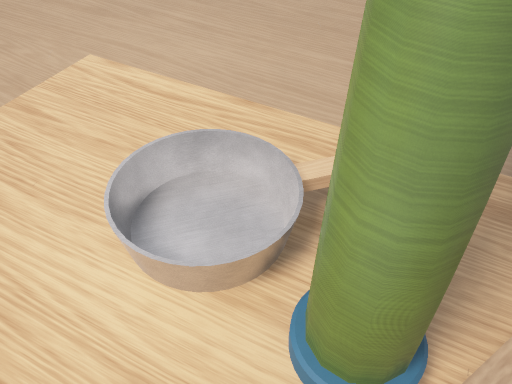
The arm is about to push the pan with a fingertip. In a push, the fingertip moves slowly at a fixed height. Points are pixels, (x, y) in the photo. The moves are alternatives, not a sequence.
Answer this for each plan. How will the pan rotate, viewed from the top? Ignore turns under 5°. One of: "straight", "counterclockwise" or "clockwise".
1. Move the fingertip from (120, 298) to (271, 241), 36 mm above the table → counterclockwise
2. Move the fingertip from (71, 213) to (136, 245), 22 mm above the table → counterclockwise
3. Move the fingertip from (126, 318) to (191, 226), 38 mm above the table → straight
